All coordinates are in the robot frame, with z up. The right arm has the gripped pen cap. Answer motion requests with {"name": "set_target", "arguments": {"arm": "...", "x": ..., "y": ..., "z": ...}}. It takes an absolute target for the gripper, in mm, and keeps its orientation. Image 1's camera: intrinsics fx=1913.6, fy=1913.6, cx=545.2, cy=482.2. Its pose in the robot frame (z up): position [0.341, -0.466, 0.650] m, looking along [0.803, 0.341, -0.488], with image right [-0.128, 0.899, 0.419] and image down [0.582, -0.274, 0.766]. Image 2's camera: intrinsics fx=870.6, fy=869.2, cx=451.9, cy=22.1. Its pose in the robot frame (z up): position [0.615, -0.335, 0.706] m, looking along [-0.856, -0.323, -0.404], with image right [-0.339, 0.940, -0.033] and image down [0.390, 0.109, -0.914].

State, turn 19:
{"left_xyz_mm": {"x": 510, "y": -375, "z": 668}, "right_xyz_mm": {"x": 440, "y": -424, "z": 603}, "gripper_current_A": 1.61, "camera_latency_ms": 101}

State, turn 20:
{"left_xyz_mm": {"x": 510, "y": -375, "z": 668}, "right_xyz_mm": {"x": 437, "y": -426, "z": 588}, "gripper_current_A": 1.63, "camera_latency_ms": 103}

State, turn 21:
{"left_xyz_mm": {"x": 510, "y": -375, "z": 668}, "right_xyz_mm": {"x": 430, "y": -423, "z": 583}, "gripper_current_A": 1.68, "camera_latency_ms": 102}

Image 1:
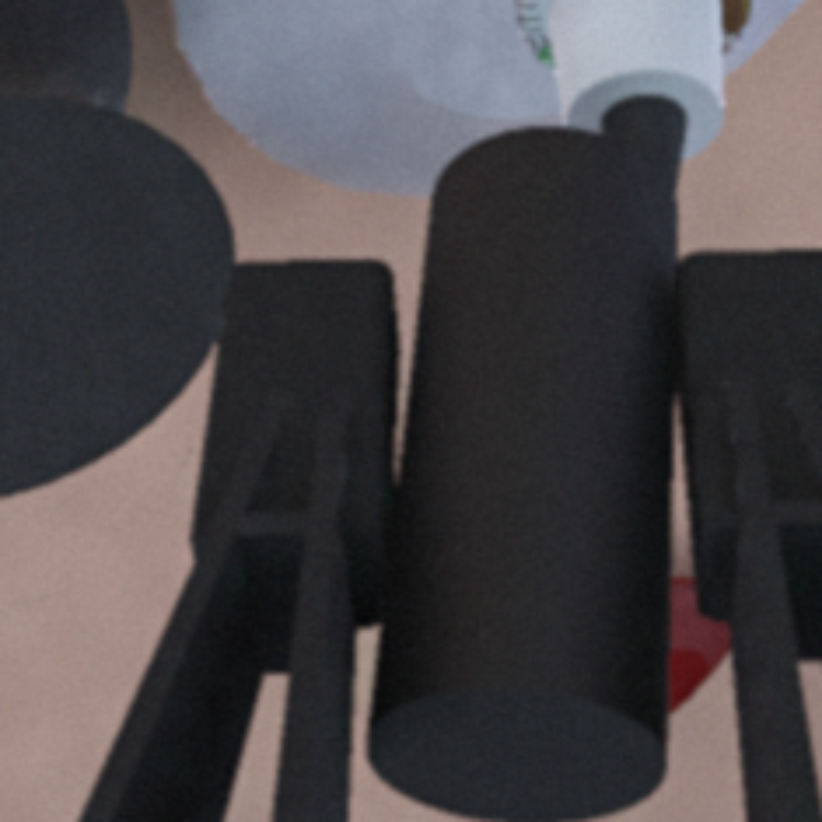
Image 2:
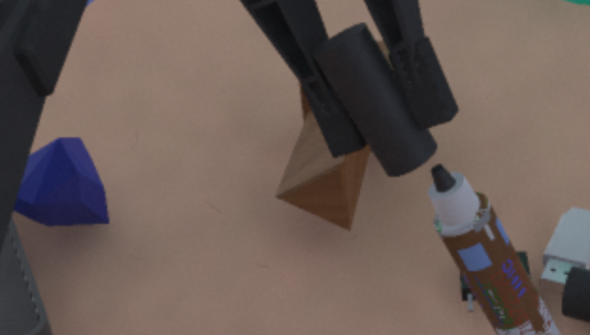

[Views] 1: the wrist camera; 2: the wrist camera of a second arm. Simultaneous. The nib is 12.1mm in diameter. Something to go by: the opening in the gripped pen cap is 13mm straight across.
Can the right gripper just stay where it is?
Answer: {"name": "set_target", "arguments": {"arm": "right", "x": 430, "y": -423, "z": 583}}
